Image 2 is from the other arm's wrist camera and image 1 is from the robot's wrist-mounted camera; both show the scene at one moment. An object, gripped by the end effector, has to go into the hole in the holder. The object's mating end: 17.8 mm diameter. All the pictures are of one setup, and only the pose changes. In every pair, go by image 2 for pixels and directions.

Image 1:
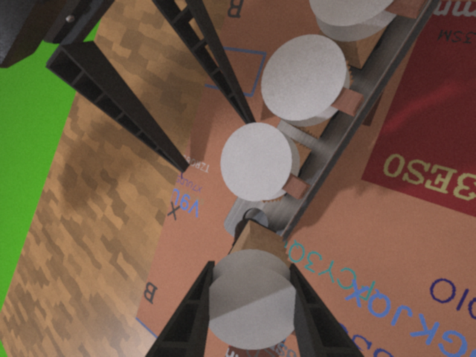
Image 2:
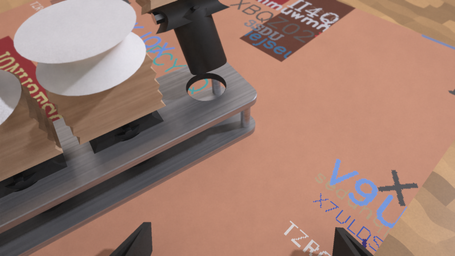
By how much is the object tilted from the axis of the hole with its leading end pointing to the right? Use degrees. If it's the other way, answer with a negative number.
14

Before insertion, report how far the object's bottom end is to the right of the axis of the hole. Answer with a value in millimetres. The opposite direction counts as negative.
2.5

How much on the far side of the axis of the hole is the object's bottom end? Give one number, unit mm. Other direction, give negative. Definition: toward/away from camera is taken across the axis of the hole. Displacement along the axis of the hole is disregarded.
3.4
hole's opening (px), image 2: (206, 86)
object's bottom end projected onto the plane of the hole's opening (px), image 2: (210, 80)

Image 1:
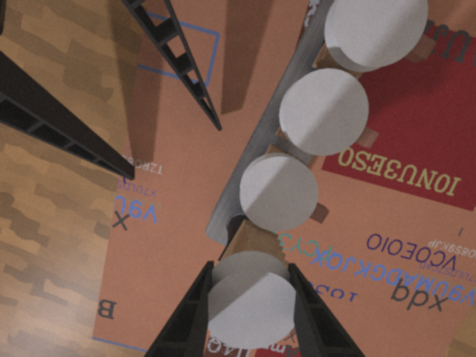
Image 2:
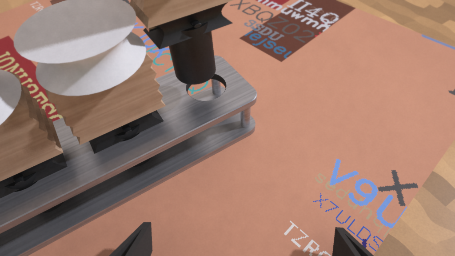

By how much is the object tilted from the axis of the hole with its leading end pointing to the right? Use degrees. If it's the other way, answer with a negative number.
1

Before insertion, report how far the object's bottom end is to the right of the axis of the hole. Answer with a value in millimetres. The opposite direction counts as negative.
-3.8

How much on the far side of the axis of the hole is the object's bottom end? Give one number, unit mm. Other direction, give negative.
-3.0
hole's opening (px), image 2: (206, 86)
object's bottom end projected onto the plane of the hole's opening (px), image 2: (198, 91)

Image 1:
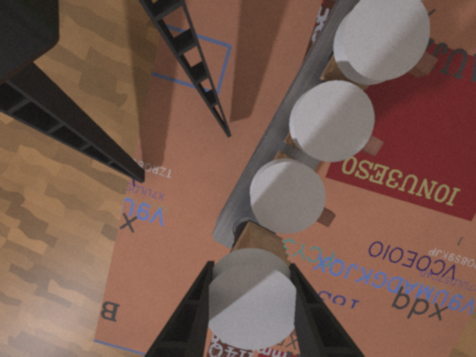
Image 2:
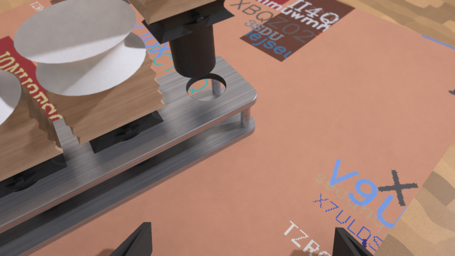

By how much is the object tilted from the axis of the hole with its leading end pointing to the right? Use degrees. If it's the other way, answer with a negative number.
0

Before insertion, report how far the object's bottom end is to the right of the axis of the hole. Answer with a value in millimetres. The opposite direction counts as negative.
-3.6

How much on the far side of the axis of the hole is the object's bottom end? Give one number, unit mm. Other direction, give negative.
-2.8
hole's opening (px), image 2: (206, 86)
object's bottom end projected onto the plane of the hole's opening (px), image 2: (199, 91)
